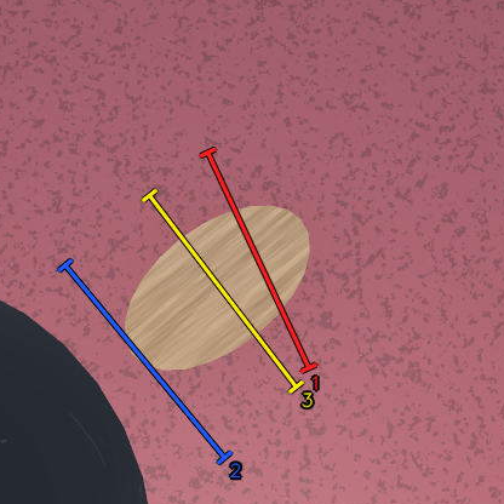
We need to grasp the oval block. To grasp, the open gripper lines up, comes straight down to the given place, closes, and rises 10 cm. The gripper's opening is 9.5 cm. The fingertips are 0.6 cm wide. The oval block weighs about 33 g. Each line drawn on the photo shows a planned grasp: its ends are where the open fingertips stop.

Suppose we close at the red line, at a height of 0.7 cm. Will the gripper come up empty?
No
